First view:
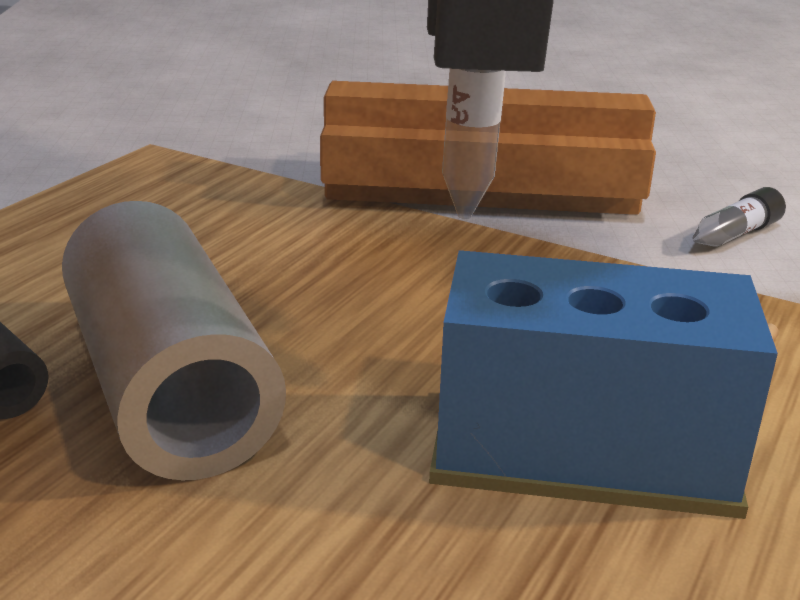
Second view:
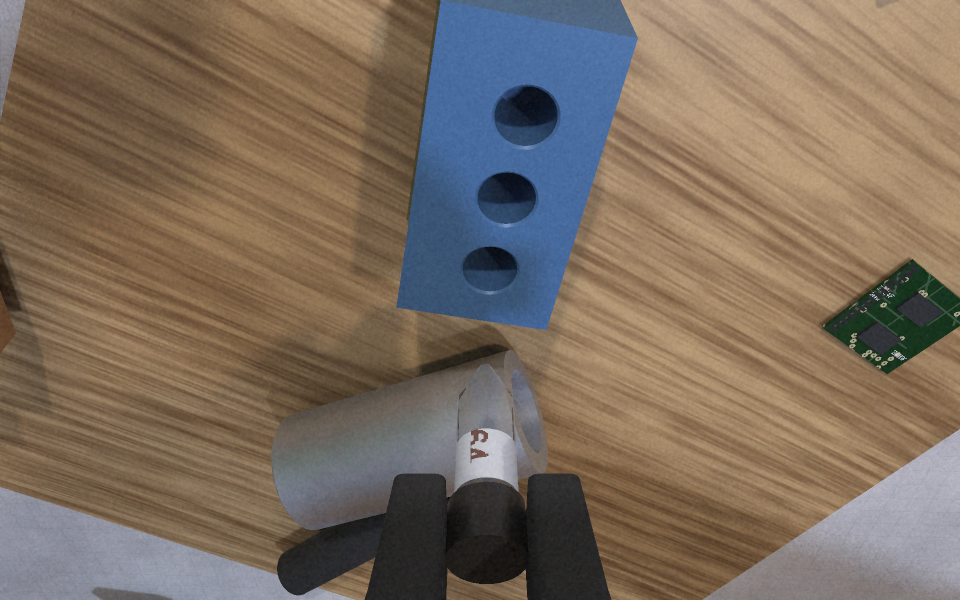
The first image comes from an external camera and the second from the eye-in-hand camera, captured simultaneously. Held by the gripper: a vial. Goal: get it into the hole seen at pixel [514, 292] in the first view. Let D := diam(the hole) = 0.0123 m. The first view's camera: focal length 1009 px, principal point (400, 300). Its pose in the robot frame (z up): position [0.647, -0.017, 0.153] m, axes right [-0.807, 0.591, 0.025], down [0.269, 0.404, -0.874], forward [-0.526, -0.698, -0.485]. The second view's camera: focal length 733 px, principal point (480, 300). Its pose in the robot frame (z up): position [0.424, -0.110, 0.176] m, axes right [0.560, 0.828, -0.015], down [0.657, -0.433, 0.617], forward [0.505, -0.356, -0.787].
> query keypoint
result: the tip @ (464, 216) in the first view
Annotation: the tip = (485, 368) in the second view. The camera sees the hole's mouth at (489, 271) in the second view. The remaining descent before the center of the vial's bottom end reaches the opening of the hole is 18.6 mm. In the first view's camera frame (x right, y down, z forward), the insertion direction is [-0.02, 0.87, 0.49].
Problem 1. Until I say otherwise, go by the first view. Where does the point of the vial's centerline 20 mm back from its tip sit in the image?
(472, 130)

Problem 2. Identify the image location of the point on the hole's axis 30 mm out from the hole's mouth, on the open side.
(525, 169)

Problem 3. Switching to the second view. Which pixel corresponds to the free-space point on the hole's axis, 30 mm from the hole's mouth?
(489, 363)

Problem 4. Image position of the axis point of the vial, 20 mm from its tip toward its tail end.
(485, 438)

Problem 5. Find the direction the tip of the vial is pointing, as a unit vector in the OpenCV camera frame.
[0.00, -0.60, 0.80]

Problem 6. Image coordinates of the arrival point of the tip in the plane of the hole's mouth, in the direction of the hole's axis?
(486, 313)

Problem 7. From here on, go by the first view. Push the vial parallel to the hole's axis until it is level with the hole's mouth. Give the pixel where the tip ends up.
(459, 290)

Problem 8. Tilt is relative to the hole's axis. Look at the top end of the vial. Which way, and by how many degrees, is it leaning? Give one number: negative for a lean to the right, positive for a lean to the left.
-1.5°

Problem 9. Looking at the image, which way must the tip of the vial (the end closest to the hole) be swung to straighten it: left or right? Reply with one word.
right

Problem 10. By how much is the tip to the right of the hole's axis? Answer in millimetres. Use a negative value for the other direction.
-12
